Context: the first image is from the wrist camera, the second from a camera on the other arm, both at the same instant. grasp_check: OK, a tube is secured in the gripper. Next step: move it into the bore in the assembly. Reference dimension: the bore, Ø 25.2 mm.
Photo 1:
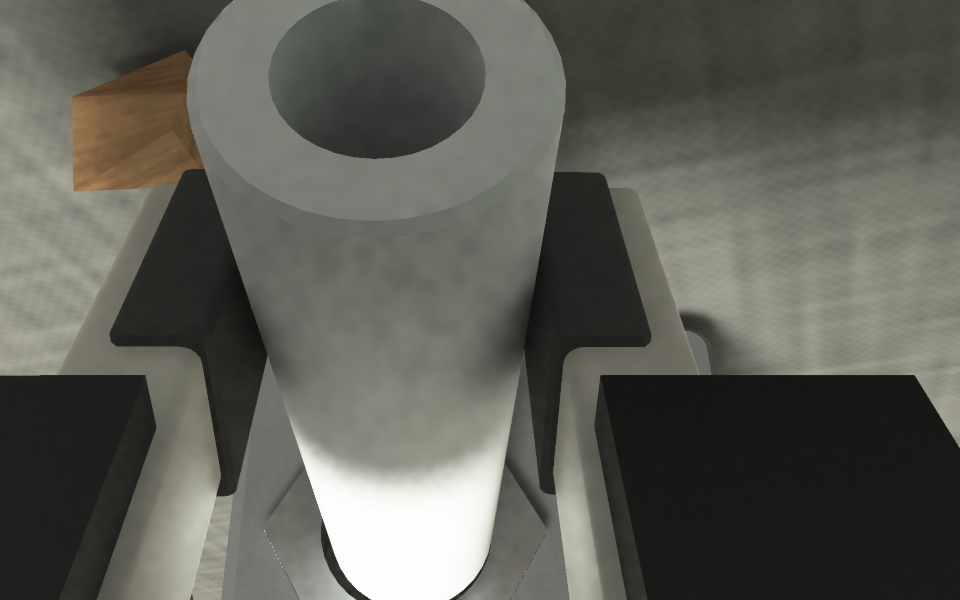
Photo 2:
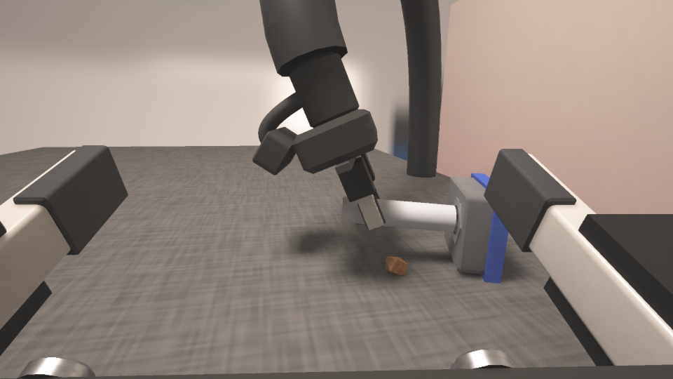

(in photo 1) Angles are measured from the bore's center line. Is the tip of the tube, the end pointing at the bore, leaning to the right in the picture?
Yes
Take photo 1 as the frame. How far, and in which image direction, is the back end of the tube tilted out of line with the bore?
3° to the left
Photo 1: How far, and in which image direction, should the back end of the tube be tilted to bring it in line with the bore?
3° to the right
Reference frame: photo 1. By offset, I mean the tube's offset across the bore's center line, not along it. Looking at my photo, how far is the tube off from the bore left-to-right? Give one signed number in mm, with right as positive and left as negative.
+0.7 mm
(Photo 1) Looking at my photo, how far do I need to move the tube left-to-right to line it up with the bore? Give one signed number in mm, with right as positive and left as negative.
-0.7 mm
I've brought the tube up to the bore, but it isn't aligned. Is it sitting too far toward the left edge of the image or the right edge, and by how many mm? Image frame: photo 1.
The right edge, 0.7 mm
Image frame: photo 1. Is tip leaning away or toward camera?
away
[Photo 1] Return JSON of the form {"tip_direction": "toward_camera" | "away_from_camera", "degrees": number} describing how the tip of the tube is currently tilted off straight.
{"tip_direction": "away_from_camera", "degrees": 2}
